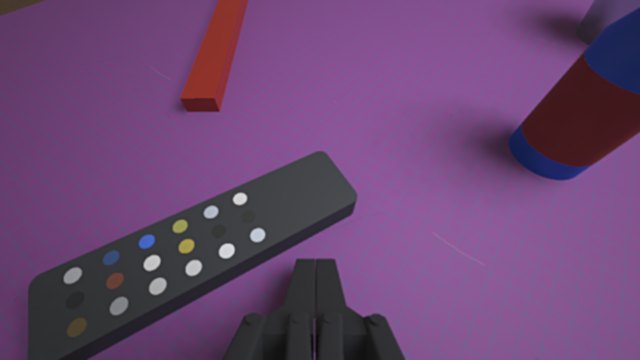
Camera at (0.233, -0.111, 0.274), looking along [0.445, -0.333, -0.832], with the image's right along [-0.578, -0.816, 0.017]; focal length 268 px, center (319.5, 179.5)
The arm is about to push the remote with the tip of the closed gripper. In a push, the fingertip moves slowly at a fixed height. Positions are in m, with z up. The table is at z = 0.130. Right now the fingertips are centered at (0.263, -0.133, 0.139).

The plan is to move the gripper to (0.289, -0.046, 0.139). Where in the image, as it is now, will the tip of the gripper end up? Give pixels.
(116, 336)

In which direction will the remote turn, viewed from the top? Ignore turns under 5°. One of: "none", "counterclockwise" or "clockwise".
none

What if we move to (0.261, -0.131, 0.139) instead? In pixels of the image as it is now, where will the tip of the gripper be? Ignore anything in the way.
(315, 273)
